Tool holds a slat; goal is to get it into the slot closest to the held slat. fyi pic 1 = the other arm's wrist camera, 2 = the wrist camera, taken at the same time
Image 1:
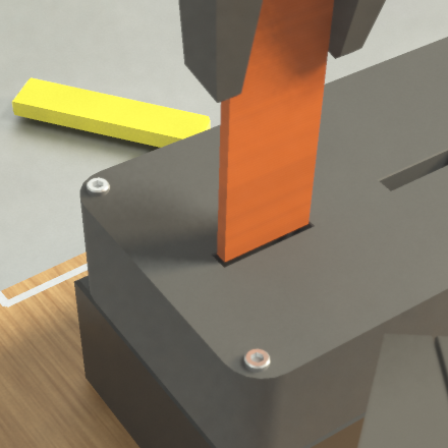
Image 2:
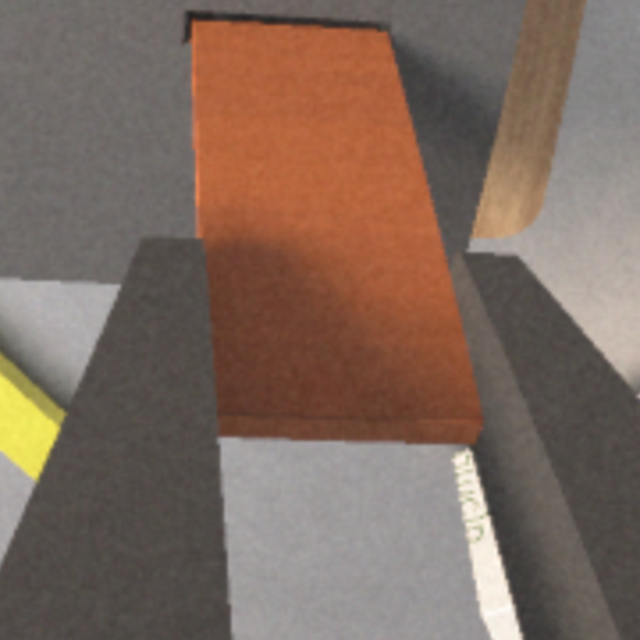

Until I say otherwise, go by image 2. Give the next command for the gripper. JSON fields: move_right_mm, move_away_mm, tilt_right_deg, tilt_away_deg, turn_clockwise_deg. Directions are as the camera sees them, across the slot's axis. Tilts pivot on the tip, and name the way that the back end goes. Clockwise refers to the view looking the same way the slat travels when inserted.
{"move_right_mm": 0.0, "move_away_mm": -0.1, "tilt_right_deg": 0, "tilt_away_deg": 0, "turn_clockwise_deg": 0}
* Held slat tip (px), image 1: (263, 239)
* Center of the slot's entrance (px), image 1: (263, 240)
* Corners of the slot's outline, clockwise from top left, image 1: (212, 254), (301, 215), (312, 225), (224, 266)
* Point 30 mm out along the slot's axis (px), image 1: (272, 128)
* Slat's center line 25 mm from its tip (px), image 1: (269, 148)
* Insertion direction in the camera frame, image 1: [-0.05, 0.65, 0.76]
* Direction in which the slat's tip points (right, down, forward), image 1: [-0.05, 0.65, 0.76]
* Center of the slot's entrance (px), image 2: (288, 34)
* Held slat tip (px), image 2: (289, 35)
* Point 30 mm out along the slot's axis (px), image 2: (310, 186)
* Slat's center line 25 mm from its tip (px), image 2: (307, 158)
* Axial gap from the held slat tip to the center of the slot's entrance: 0 mm
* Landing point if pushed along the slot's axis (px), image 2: (289, 34)
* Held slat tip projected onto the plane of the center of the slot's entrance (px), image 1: (263, 240)
